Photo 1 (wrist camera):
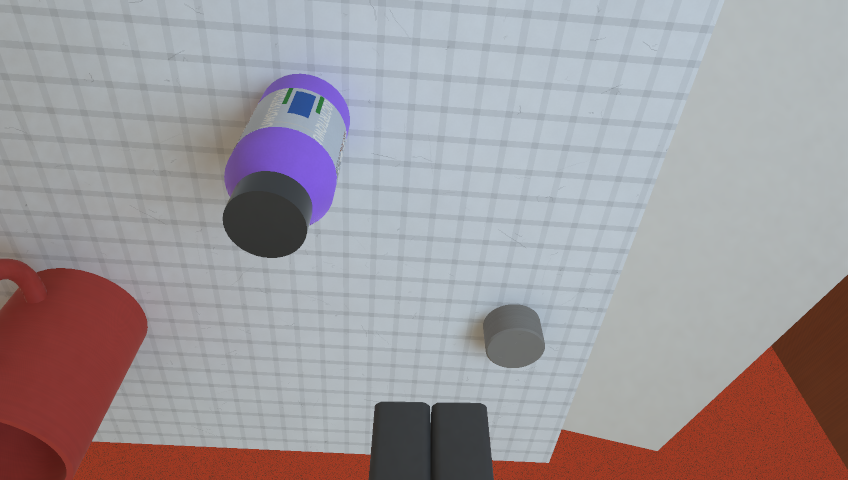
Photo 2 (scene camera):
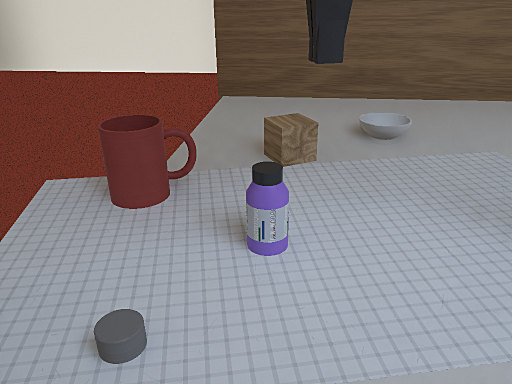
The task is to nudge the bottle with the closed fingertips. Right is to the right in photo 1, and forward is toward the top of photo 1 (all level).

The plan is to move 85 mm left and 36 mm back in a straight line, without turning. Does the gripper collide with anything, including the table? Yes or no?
No
